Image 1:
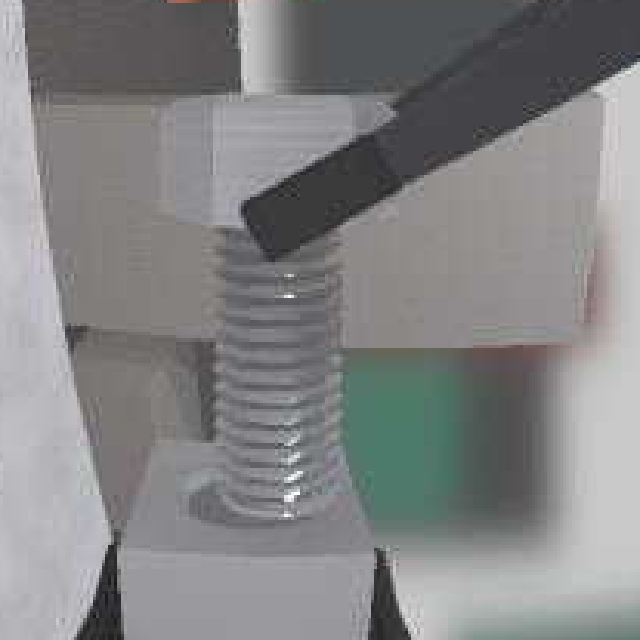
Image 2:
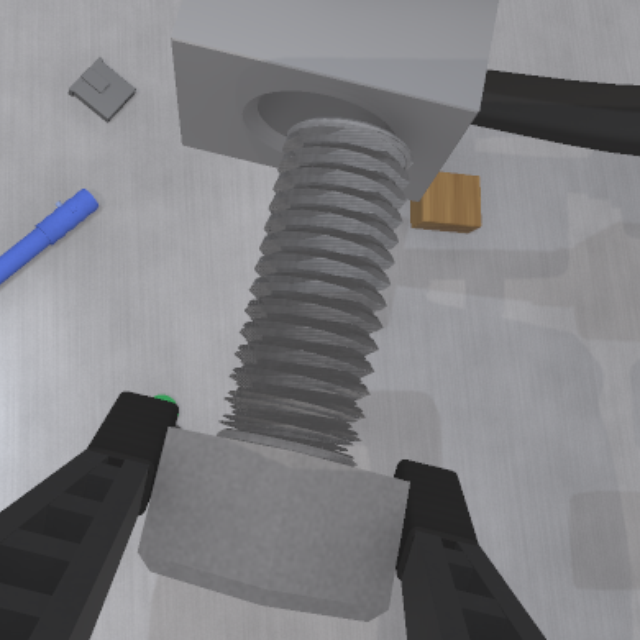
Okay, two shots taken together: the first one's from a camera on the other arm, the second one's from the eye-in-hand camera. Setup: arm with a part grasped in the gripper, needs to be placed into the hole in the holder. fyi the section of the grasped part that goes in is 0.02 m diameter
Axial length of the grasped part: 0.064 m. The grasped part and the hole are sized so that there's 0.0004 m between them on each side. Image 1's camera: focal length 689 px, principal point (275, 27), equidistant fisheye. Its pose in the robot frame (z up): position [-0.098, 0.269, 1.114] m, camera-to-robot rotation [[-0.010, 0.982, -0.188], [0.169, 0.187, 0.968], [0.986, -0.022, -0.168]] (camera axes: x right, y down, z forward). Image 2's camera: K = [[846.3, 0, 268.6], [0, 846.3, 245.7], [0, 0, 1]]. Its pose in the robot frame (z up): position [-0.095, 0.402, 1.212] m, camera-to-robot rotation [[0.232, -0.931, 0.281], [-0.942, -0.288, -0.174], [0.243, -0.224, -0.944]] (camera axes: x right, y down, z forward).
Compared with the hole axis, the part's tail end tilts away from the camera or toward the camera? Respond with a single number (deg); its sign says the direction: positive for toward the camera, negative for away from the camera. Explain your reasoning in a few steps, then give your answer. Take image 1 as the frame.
If it were straight, the part would be seen about 62° from end-on
It's seen about 61° from end-on
Its tail end leans 62 - 61 = 1° toward the camera, so its tip points away from the camera
Answer: +1
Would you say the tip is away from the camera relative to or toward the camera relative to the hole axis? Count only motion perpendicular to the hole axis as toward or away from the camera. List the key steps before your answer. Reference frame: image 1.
Image 1: tip at (277, 492), hole at (250, 494)
Image 2: tip at (349, 145), hole at (318, 131)
Let g be the gap along the axis, d the offset away from image 1's camera, and s the offset to the right in image 1
s ≈ 4.4 mm
In image 1 it looks 0.3 mm out along the axis: 0.88 g + 0.47 d - 0.01 s = 0.3
In image 2 it looks 5.0 mm across the axis (right is positive): -1.0 d + 0.04 s = 5.0
Solving: g = 3.0 mm, d = -4.8 mm
Answer: Toward
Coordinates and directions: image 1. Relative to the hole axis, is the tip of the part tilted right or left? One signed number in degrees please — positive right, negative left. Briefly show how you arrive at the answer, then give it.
Tip at (277, 492)
50 mm back along its center line: (279, 194)
If it were straight, that would be at (286, 194)
The difference has a component of 6.4 px left
At about 6.68 px/mm, that's 6.4 / 6.68 = 1.0 mm
Its tail end leans asin(1.0 / 50) = 1° that way, so its tip points right
Answer: +1
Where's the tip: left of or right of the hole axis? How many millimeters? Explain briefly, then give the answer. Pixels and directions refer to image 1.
Tip at (277, 492), hole at (250, 494)
Gap along the axis ≈ 3.0 mm
Pushed straight in, it lands at (277, 508)
Its miss has a component of 27.2 px right
Scale that way ≈ 6.13 px/mm
Offset = 27.2 / 6.13 = 4.4 mm
Answer: 4.4 mm right
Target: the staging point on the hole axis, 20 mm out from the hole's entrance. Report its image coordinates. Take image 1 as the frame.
(252, 389)
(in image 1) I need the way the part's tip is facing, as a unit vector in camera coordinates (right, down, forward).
[-0.01, 0.99, -0.17]
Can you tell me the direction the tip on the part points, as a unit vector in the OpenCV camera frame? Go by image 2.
[0.22, -0.94, 0.28]
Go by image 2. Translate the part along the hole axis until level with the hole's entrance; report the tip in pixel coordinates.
(353, 127)
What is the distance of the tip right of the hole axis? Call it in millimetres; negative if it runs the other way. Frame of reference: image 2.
+5.0
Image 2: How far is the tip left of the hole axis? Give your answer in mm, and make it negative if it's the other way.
-5.0
